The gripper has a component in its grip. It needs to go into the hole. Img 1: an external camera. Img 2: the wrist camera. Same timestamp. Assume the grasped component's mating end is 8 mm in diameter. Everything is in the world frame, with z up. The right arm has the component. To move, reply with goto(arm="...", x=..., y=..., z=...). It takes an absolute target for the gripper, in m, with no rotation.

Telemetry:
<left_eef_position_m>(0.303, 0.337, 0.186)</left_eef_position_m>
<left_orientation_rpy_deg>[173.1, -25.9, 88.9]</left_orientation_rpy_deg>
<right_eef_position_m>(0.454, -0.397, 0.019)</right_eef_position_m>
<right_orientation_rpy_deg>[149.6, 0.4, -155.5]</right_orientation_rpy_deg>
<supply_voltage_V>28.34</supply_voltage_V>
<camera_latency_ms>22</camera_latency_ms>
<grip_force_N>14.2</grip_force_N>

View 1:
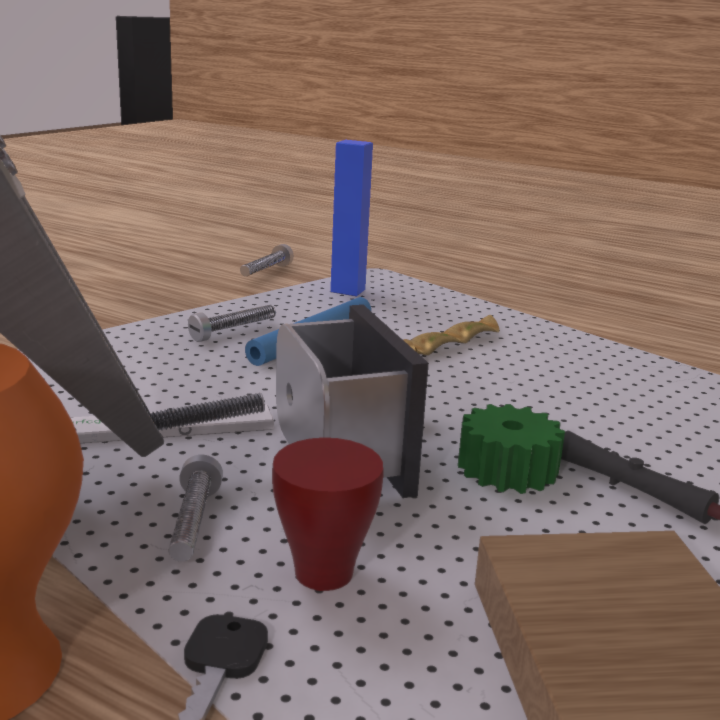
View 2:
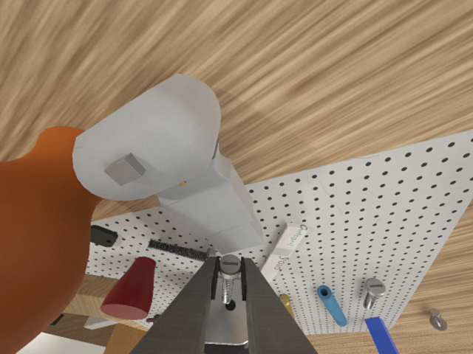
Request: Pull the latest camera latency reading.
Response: 22 ms
